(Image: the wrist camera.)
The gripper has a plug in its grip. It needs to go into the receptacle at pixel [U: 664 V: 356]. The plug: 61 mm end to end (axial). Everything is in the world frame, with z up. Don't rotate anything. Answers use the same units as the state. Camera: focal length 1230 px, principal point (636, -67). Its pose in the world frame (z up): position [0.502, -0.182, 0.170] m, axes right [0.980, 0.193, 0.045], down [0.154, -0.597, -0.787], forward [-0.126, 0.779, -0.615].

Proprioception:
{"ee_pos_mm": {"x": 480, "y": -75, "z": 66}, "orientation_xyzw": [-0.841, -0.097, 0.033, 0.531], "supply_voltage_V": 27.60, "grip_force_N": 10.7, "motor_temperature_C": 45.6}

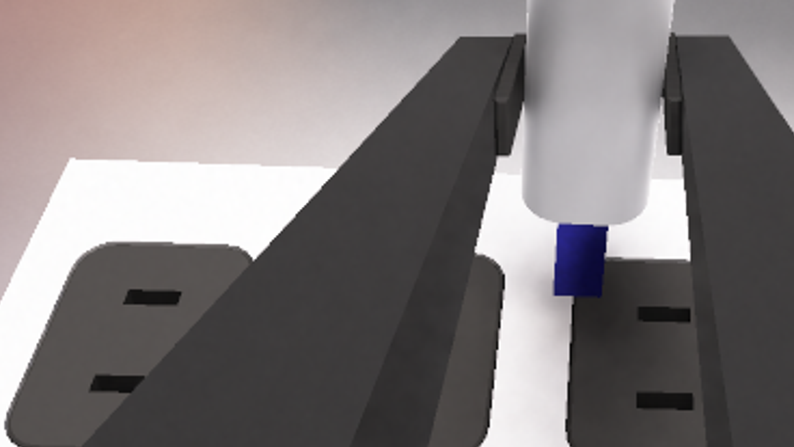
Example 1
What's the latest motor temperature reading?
45.6 C
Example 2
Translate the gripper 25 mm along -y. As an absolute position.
{"x": 480, "y": -100, "z": 66}
